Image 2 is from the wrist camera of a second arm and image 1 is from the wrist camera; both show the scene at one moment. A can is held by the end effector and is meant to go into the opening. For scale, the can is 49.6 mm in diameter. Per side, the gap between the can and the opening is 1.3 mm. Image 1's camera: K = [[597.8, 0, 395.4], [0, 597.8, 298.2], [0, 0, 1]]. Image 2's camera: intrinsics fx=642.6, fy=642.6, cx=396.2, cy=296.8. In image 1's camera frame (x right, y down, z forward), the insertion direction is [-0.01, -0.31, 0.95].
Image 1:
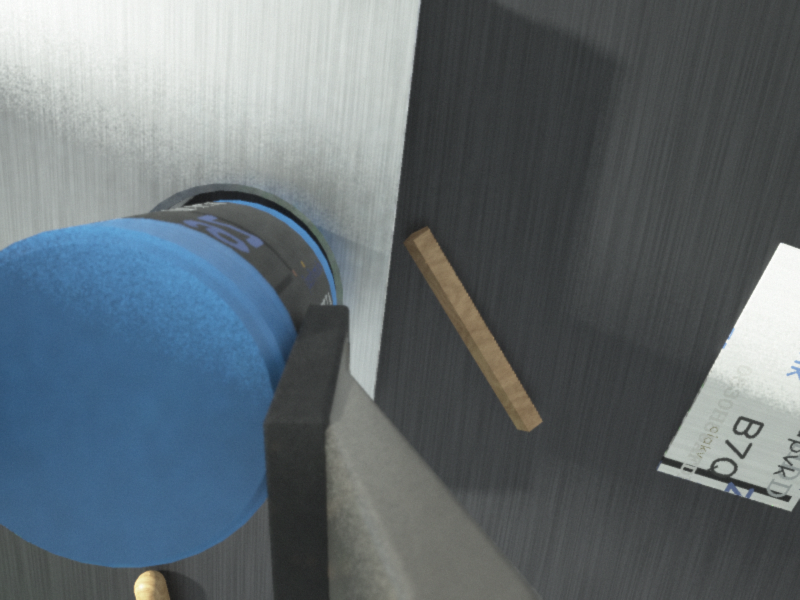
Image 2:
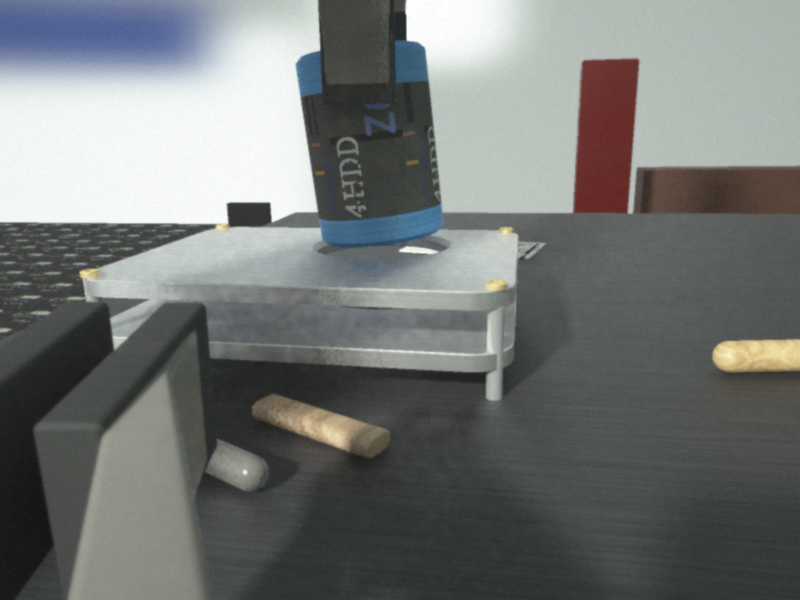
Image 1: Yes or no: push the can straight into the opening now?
No. Swing the can's rear end 6 deg toward the bottom of the picture, pivoting on its leading end. Shift the can 2.1 mm left. Then guide it straight in.
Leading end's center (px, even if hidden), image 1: [237, 300]
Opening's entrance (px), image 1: [232, 295]
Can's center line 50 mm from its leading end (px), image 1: [162, 364]
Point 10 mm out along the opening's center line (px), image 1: [222, 307]
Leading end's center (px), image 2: [383, 235]
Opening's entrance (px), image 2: [382, 244]
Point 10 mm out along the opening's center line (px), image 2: [381, 219]
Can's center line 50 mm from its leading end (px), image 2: [367, 107]
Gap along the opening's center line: 3.4 mm
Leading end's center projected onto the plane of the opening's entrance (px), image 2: [383, 243]
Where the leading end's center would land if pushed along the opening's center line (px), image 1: [240, 296]
